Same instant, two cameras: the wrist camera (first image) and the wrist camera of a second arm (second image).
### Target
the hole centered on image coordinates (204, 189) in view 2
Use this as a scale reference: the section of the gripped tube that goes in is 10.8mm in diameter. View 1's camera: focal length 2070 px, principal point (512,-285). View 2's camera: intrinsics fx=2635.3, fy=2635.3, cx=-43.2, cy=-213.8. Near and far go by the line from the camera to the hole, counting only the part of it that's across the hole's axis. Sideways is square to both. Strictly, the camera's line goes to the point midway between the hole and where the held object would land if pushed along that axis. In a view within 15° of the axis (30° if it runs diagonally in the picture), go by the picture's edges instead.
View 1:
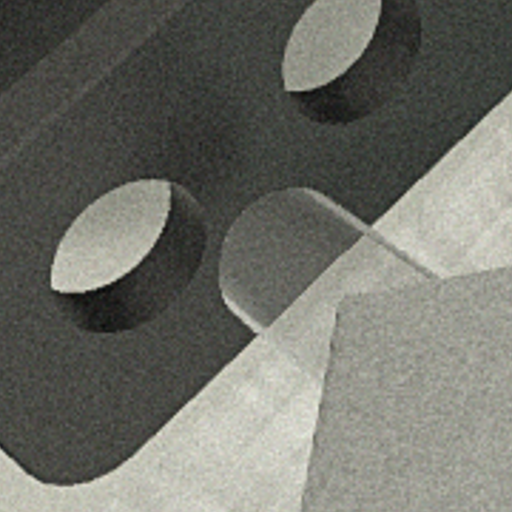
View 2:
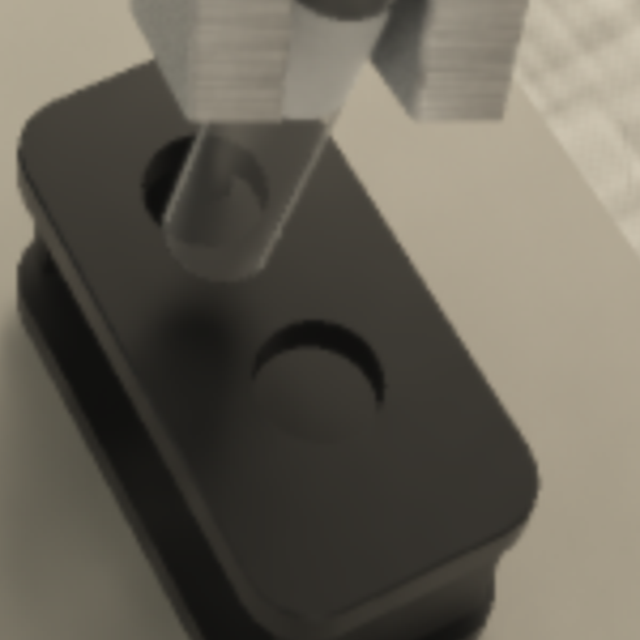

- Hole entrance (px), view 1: (130,256)
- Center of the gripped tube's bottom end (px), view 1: (278,252)
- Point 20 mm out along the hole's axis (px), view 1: (258,400)
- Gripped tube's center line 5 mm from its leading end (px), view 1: (309,277)
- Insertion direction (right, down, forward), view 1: [-0.57, -0.29, 0.77]
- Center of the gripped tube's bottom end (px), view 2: (216,236)
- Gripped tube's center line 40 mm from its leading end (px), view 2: (317,13)
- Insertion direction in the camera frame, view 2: [0.02, 0.60, 0.80]
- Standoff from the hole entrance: 6.9 mm
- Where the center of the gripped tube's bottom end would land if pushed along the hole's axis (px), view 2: (211,269)
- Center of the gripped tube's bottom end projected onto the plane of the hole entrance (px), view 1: (234,209)
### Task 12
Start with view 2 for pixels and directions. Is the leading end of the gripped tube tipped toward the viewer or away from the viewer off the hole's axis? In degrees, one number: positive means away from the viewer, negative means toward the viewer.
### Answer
-2
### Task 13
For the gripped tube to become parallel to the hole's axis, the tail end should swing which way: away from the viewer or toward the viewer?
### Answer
Toward
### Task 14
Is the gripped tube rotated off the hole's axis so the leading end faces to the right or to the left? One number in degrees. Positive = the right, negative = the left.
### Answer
-9
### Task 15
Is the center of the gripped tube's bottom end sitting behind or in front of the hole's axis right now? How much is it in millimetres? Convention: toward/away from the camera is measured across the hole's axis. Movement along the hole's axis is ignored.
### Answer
In front, 8.7 mm
